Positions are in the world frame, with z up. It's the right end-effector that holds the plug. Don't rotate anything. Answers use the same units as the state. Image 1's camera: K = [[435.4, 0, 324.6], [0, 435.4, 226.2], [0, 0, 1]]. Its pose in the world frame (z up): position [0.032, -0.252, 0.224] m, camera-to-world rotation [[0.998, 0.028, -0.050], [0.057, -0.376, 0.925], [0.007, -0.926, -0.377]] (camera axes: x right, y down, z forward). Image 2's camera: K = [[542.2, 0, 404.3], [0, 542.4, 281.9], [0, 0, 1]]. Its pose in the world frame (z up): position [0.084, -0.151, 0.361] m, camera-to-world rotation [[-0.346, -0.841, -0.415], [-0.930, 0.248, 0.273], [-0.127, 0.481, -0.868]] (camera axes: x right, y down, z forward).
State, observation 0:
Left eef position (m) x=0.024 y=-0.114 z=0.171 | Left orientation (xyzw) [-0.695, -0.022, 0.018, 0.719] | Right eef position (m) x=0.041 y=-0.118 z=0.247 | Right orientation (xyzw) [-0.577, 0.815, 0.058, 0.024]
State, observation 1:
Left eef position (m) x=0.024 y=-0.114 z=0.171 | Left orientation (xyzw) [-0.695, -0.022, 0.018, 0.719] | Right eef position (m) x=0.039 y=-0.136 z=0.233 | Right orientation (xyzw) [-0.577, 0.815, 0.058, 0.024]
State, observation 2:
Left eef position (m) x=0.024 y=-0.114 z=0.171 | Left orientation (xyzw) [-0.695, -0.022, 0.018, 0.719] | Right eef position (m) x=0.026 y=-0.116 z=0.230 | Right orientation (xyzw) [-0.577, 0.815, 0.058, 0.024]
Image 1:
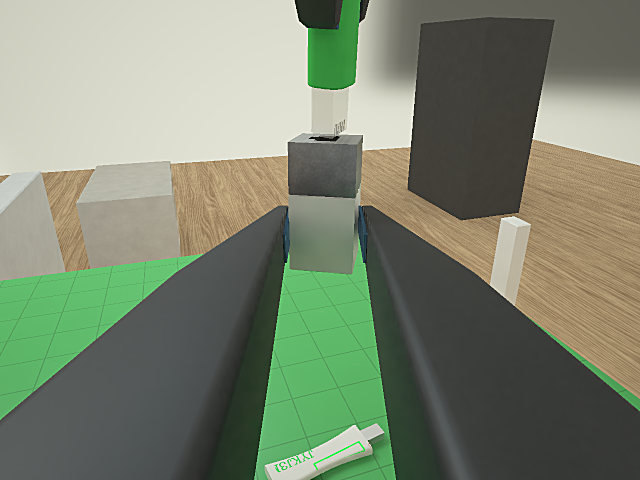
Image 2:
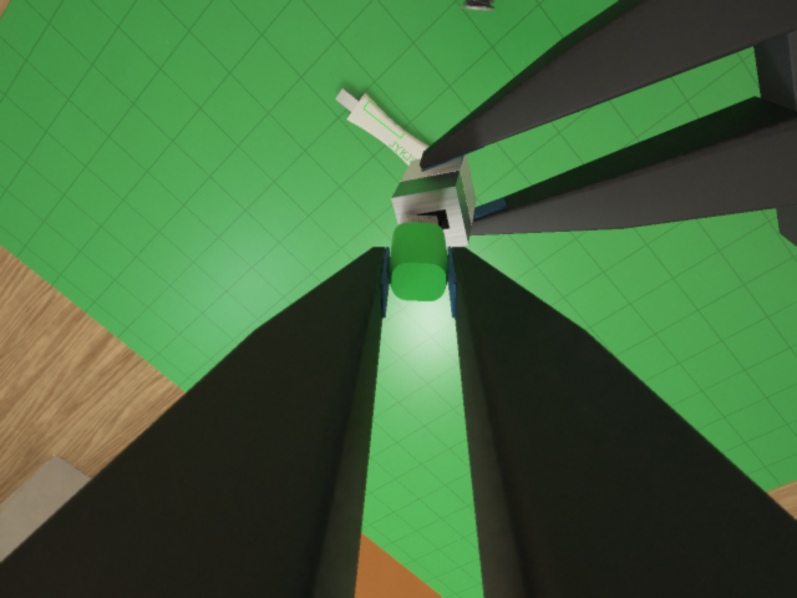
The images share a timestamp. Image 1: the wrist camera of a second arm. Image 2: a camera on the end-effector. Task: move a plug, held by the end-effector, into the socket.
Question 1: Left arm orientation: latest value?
[-0.695, -0.022, 0.018, 0.719]
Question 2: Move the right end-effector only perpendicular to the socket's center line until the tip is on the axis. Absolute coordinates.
x=0.025 y=-0.120 z=0.230
